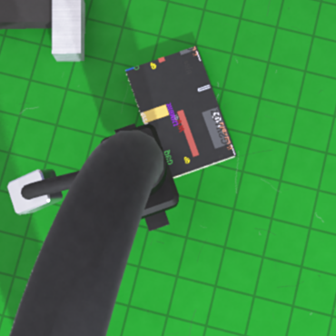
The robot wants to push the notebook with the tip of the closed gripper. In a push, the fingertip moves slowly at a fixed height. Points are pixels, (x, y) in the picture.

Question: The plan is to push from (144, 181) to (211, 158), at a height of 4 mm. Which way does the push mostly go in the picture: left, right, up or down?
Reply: right

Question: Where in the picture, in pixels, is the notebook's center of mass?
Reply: (180, 113)

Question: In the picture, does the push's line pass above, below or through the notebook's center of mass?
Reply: Below it

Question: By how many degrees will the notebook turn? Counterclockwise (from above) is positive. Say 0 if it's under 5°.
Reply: 36
